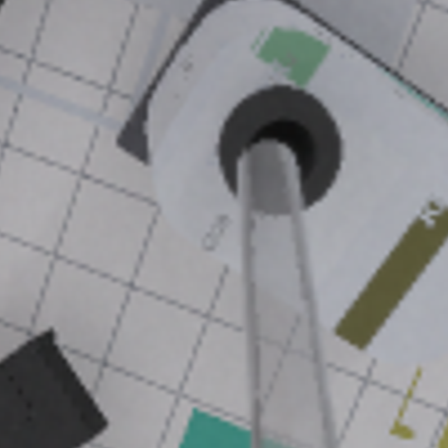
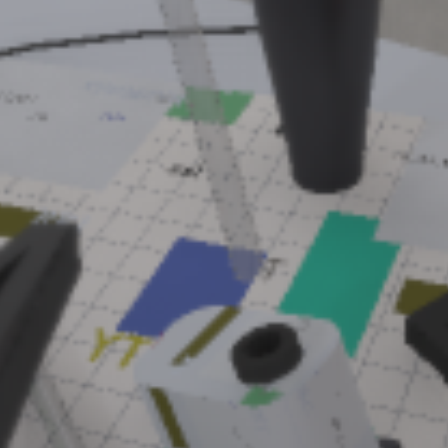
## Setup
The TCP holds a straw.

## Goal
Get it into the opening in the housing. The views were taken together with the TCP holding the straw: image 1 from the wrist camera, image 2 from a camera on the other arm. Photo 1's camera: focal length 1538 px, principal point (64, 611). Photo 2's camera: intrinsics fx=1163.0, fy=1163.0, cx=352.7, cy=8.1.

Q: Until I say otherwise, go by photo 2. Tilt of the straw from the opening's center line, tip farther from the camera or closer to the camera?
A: closer
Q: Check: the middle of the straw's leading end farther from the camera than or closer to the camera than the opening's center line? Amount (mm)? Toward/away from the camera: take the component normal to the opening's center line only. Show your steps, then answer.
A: Photo 2: tip at (251, 273), opening at (263, 344)
Photo 1: tip at (266, 170), opening at (281, 155)
Let g be the gap along the axis, d the offset away from photo 2's camera, and s the offset to the right in photo 2
s ≈ 3.2 mm
In photo 2 it looks 15.5 mm out along the axis: 0.85 g + 0.52 d = 15.5
In photo 1 it looks 0.7 mm out along the axis: 0.24 g + 0.95 d - 0.2 s = 0.7
Solving: g = 20.5 mm, d = -3.8 mm
Final answer: closer, 3.8 mm
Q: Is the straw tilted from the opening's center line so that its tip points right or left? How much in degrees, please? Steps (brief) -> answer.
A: Tip at (251, 273)
50 mm back along its center line: (193, 66)
If it were straight, that would be at (177, 77)
The difference has a component of 19.8 px right
At about 4.7 px/mm, that's 19.8 / 4.7 = 4.2 mm
Its back end leans asin(4.2 / 50) = 5° that way, so its tip points left
Final answer: left, 5°
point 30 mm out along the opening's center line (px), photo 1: (308, 211)
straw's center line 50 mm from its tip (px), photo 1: (284, 343)
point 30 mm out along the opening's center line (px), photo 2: (221, 236)
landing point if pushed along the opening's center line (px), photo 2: (278, 347)
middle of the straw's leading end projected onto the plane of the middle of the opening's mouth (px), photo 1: (252, 135)
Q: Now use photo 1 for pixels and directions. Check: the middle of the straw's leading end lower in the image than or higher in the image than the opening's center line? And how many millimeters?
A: higher, 2.6 mm
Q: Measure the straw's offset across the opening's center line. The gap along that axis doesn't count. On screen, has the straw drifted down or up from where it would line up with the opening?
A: Up
